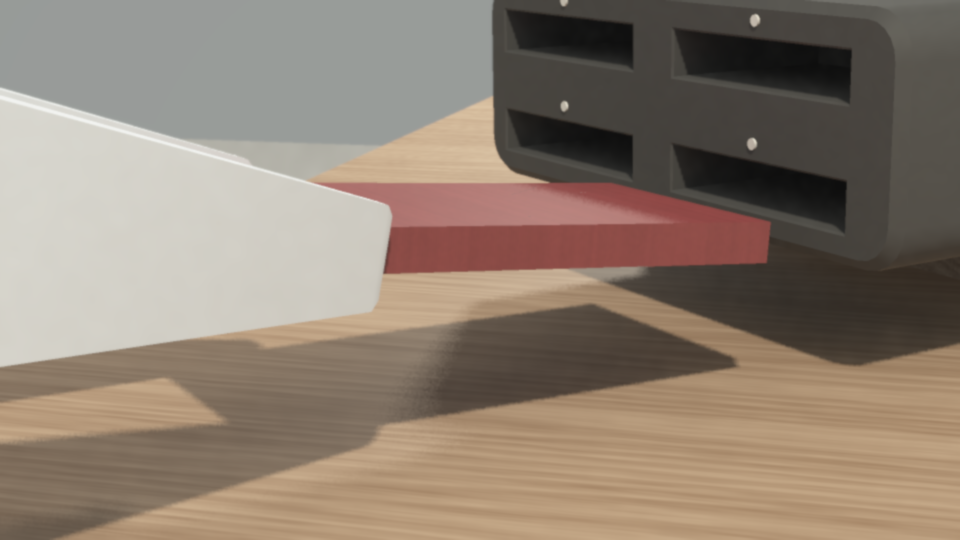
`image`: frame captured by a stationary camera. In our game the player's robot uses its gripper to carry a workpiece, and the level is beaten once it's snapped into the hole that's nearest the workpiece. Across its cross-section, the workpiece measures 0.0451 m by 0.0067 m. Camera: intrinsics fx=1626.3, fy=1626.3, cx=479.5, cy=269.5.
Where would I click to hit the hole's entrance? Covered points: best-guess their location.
(751, 186)

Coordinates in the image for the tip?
(685, 220)

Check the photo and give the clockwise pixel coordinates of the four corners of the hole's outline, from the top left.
(671, 144), (845, 181), (843, 234), (671, 190)

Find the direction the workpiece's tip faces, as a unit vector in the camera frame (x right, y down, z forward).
[0.86, -0.03, 0.50]

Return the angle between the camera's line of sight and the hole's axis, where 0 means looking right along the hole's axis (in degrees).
51

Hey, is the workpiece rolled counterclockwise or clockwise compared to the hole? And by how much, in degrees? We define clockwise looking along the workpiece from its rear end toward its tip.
1 degree counterclockwise

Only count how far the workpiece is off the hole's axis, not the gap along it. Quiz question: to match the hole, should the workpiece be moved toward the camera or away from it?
Toward it

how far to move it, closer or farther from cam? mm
closer, 1.0 mm

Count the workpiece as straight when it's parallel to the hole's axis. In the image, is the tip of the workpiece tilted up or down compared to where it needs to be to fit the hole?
down

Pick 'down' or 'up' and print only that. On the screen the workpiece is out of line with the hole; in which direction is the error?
down

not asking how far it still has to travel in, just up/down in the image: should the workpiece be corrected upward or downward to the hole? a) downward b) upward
b

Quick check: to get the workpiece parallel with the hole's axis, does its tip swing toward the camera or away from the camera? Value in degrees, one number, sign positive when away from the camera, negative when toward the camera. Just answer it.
-1
